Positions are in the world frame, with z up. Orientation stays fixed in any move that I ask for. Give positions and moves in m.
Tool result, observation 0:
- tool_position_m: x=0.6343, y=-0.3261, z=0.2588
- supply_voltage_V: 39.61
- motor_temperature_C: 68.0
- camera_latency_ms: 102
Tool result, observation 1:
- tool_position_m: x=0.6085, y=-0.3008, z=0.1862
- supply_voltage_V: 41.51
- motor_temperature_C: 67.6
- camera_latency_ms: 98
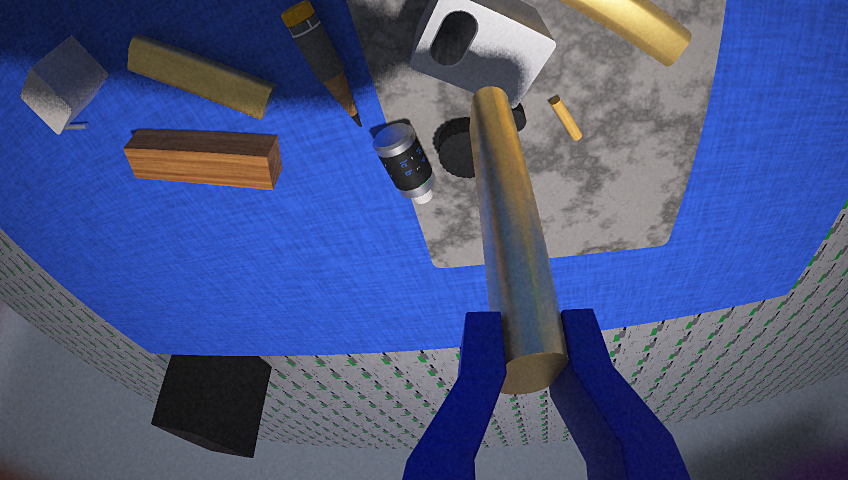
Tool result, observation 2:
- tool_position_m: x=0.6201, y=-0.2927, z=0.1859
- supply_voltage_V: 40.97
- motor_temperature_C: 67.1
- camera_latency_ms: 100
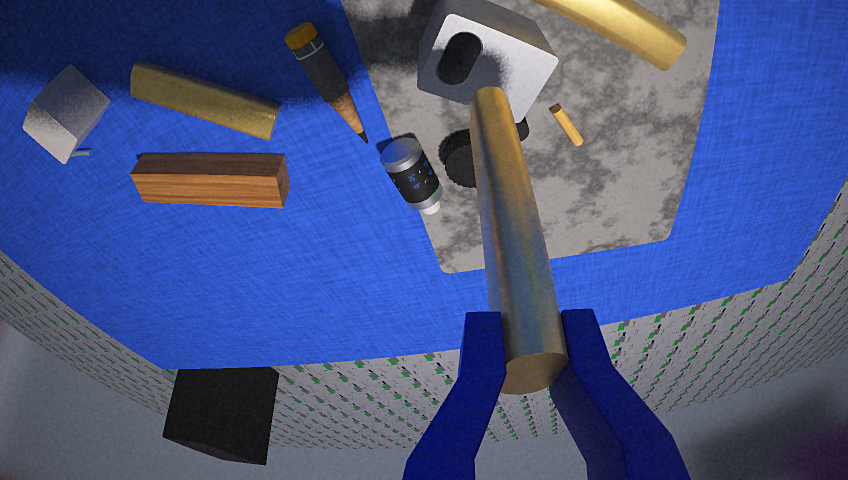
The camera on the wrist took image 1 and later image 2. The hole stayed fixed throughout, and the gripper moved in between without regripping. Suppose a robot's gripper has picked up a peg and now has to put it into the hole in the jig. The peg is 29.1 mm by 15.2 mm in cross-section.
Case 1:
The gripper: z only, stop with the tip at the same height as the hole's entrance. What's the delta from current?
x=0.0000, y=0.0000, z=-0.0374

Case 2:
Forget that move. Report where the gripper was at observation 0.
x=0.6343, y=-0.3261, z=0.2588

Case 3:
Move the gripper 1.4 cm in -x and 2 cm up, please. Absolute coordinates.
x=0.6061, y=-0.2927, z=0.2059
